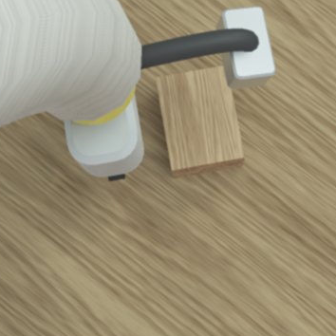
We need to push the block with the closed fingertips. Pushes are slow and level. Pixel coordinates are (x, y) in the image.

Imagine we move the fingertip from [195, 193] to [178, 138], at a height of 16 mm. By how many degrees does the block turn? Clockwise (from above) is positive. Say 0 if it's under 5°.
17
